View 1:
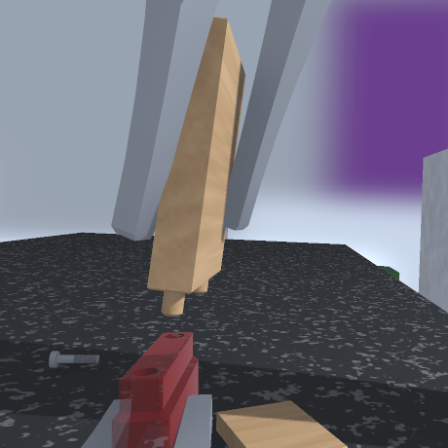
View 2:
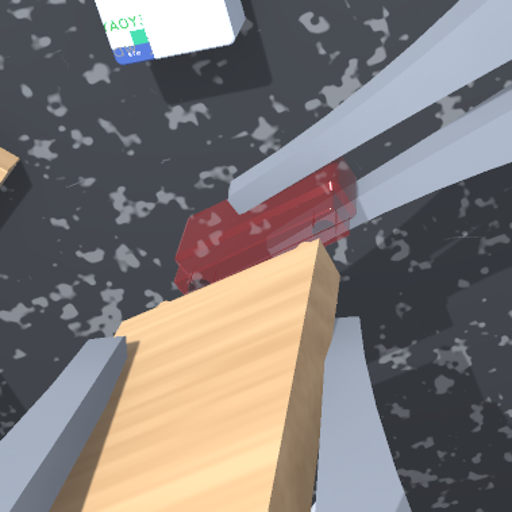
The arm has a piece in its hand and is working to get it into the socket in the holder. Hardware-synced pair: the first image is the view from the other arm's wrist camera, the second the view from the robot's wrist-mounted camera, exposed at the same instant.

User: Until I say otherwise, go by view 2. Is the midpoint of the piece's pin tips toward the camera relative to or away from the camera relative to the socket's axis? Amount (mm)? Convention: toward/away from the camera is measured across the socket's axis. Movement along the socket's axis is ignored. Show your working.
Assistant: View 2: tip at (237, 279), socket at (261, 259)
View 1: tip at (187, 302), socket at (162, 351)
Let g be the gap along the axis, d the offset away from view 2's camera, and s the offset to the right in view 2
s ≈ -4.4 mm
In view 2 it looks 4.5 mm out along the axis: 0.66 g + 0.75 d + 0.01 s = 4.5
In view 1 it looks 11.6 mm out along the axis: 0.97 g + 0.19 d - 0.15 s = 11.6
Solving: g = 12.2 mm, d = -4.7 mm
Final answer: 4.7 mm toward
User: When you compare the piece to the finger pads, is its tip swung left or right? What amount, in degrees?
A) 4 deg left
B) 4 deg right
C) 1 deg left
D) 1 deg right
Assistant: B
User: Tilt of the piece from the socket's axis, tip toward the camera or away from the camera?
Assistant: away
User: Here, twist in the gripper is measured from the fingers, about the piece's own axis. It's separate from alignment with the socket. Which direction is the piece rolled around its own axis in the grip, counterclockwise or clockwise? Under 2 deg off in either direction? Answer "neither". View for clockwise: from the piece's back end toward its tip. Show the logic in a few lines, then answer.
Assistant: Across its tip, its midline runs from (159, 312) to (317, 245)
Square in the fingers, that would run from (148, 282) to (326, 276)
So it's rolled about 23° counterclockwise
Final answer: counterclockwise
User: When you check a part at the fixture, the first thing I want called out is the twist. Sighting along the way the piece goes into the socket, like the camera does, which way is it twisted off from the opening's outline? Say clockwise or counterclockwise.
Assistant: clockwise
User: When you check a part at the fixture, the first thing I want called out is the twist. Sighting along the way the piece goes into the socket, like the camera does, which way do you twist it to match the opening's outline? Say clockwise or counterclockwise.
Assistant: counterclockwise
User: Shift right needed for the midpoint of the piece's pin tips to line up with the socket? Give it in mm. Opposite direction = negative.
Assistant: 4.4
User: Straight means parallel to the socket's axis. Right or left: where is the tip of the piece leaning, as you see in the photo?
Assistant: right
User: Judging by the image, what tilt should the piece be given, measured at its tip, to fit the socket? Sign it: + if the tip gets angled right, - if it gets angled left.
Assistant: -5°
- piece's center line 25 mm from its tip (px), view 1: (199, 206)
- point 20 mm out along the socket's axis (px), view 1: (161, 272)
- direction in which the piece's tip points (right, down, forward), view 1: [-0.12, 0.99, -0.07]
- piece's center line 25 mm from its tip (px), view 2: (207, 365)
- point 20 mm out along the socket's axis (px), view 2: (250, 326)
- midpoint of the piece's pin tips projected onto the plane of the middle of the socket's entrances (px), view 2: (245, 241)
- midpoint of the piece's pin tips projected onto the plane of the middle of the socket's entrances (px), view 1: (187, 349)
